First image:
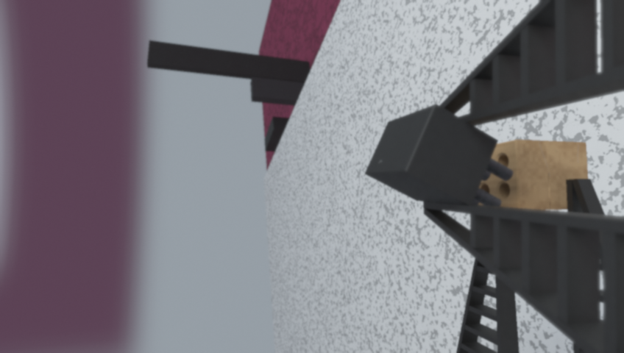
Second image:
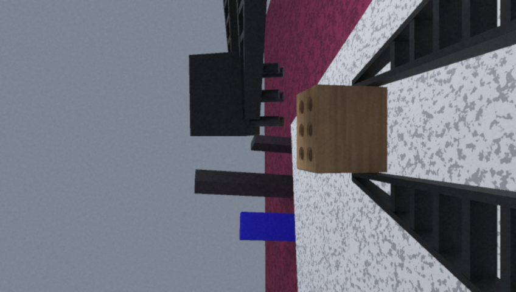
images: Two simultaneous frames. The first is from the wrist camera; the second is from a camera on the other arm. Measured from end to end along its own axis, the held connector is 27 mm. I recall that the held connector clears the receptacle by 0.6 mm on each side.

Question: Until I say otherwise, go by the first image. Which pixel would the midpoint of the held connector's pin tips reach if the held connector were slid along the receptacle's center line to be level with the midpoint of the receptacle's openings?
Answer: (509, 189)

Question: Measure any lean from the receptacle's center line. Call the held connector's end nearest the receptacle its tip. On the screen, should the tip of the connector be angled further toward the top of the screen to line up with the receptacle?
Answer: Yes

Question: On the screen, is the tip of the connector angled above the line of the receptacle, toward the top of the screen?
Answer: No

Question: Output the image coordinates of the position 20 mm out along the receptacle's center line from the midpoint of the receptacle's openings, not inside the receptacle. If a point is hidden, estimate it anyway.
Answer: (423, 177)

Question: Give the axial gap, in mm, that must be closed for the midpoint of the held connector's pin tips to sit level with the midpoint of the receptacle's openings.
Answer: 9 mm

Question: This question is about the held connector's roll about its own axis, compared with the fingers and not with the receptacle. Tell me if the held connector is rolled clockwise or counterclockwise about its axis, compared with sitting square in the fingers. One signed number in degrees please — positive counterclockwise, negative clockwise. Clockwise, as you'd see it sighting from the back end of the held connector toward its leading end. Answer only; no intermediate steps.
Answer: -0.3

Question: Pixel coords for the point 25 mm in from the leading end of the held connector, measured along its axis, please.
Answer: (403, 147)

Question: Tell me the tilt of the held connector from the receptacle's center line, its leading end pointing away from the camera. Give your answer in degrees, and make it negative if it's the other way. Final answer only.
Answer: -1.0

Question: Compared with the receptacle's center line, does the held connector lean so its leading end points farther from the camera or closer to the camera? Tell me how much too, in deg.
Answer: closer, 1.0 degrees

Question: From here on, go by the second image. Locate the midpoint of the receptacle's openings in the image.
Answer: (305, 130)

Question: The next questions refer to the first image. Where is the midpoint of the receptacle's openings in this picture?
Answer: (483, 177)

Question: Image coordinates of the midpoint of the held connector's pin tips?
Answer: (480, 189)

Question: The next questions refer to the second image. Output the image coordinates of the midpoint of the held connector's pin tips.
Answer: (281, 95)

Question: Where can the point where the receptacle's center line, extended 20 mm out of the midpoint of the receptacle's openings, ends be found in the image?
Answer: (245, 129)

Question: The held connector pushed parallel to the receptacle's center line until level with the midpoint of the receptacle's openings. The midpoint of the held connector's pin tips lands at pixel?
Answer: (309, 96)

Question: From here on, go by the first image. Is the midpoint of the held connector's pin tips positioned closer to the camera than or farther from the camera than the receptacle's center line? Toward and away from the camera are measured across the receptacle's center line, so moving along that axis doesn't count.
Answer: closer

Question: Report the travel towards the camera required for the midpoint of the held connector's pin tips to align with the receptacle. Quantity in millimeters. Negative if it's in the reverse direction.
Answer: -11

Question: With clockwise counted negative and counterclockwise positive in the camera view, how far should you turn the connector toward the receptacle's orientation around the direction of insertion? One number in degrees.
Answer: +3.4°

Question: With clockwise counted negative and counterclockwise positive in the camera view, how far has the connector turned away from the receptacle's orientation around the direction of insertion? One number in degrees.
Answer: -3.4°
